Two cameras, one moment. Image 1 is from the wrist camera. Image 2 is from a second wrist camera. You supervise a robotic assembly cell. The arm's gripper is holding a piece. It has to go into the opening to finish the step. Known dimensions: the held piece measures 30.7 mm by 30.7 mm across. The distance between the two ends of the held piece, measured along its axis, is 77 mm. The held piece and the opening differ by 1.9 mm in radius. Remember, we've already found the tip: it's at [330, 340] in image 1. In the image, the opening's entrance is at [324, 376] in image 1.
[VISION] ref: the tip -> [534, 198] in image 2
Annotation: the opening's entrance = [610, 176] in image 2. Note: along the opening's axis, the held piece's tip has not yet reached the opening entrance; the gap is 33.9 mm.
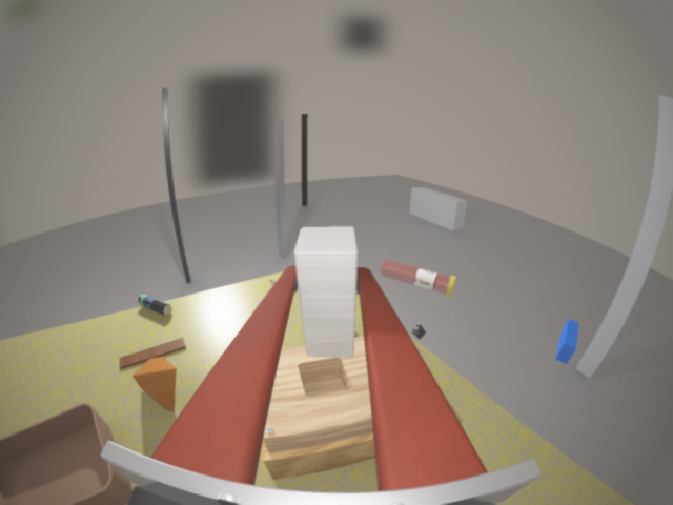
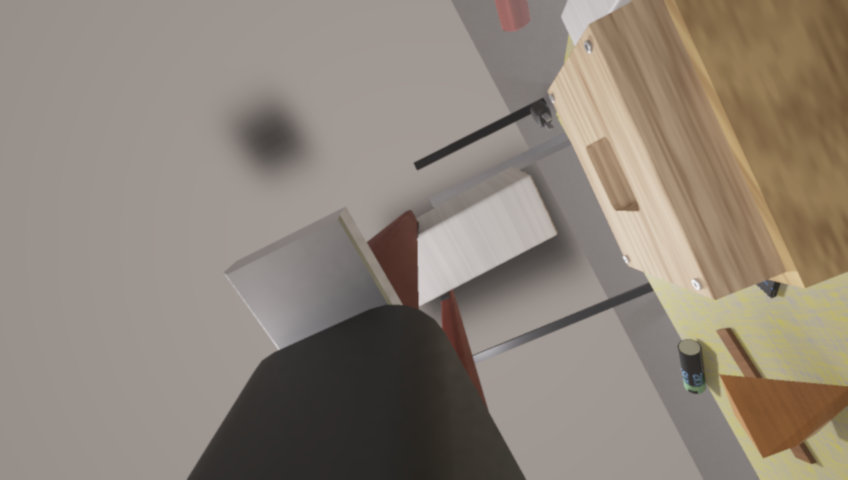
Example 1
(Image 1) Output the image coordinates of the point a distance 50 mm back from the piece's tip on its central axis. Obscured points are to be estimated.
[328, 280]

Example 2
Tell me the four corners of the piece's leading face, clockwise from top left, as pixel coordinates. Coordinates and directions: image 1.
[310, 325], [351, 325], [352, 356], [307, 356]

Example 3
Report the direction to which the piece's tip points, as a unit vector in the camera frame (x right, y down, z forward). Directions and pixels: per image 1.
[0.01, 0.88, 0.48]

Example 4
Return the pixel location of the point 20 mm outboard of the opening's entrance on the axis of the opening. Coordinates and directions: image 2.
[568, 195]

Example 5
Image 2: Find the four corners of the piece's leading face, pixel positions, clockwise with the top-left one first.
[512, 166], [531, 175], [557, 233], [536, 217]

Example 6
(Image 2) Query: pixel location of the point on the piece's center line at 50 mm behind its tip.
[440, 248]

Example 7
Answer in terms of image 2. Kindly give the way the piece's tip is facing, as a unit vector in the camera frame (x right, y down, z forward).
[0.88, -0.47, -0.10]

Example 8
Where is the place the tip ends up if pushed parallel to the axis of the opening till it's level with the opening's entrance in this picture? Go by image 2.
[603, 166]

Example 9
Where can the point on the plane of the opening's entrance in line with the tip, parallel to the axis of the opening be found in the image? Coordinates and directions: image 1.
[330, 372]

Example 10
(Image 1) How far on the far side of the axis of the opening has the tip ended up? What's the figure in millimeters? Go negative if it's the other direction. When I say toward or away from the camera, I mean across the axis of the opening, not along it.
3.9

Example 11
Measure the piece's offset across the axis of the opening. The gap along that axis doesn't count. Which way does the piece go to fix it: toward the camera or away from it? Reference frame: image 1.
Toward the camera, 3.9 mm.

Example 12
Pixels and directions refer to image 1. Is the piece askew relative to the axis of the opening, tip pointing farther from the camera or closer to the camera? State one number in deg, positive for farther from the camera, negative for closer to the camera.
4

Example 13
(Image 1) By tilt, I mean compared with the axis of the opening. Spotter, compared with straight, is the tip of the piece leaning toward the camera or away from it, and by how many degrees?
Away from the camera, 4°

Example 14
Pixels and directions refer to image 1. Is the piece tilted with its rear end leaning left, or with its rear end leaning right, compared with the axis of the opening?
Left

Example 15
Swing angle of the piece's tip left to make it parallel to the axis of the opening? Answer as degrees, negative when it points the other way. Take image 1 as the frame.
2

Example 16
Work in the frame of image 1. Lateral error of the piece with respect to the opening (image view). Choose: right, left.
Right

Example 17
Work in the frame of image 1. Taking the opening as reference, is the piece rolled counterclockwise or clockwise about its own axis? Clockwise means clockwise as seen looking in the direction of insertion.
Clockwise

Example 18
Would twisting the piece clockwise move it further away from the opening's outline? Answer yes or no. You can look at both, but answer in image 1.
Yes

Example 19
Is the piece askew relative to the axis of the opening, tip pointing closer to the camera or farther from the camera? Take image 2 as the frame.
Farther

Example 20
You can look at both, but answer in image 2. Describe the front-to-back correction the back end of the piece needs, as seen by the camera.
Leaning away from the camera
